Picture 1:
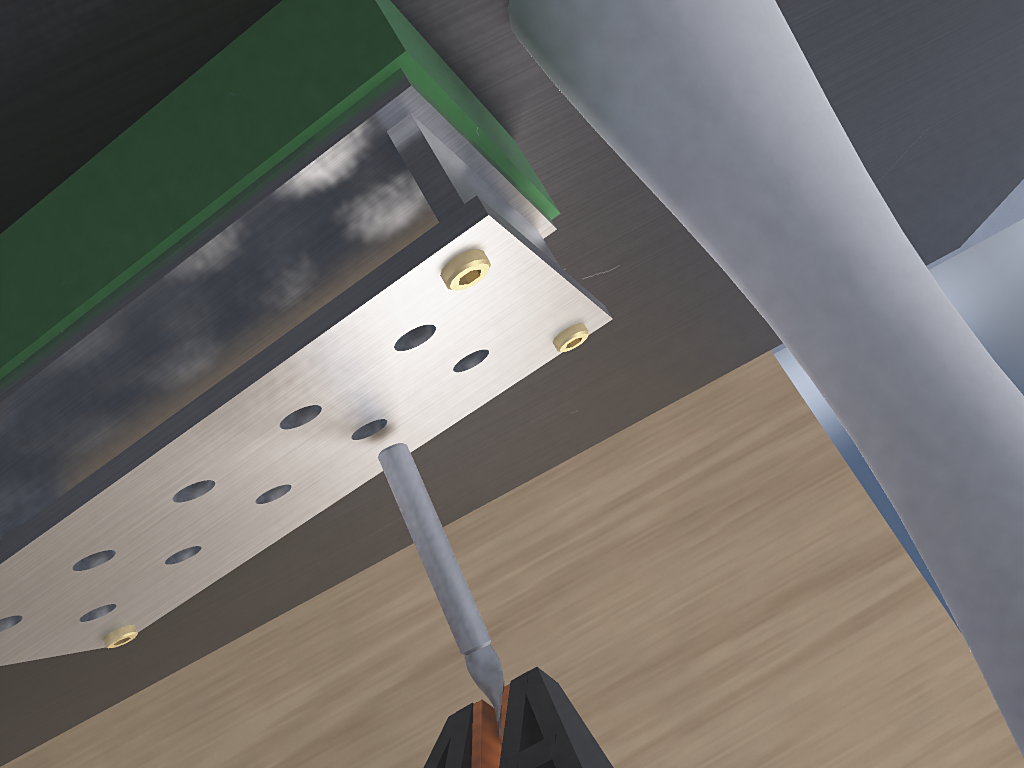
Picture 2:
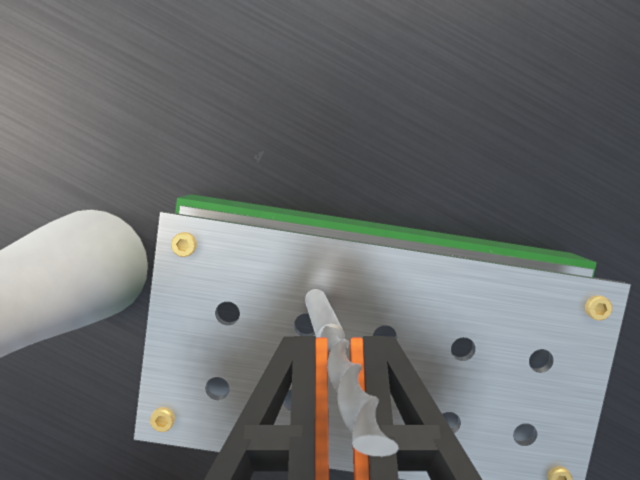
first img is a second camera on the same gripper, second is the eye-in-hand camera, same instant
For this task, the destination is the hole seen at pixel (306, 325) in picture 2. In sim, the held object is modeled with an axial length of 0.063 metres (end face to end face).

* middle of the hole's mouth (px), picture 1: (369, 429)
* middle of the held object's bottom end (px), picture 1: (391, 448)
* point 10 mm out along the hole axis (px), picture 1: (404, 498)
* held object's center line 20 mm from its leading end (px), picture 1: (451, 589)
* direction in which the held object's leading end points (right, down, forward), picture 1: [-0.41, -0.89, 0.22]
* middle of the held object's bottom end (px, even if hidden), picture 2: (315, 299)
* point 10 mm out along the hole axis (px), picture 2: (304, 341)
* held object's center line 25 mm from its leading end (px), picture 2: (329, 332)
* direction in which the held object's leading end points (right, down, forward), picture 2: [-0.09, -0.10, 0.99]
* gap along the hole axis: 1.7 mm
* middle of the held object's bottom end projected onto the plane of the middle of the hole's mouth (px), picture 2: (315, 297)
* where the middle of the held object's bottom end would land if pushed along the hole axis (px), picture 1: (385, 437)
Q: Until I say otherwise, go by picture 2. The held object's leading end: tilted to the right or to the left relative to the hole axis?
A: left
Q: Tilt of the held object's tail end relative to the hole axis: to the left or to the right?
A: right
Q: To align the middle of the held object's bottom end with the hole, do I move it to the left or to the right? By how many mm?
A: left, 1.3 mm
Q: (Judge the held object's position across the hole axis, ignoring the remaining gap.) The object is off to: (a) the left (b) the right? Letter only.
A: b
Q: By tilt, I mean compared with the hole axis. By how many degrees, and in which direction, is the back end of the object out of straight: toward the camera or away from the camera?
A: 3°, toward the camera
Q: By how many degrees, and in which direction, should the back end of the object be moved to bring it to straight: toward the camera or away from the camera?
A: 3°, away from the camera
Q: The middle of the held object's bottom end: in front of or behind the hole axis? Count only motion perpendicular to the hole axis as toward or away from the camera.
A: in front
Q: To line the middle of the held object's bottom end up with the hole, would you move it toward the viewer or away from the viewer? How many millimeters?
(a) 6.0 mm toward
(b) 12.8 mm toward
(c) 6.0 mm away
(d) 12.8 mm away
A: c
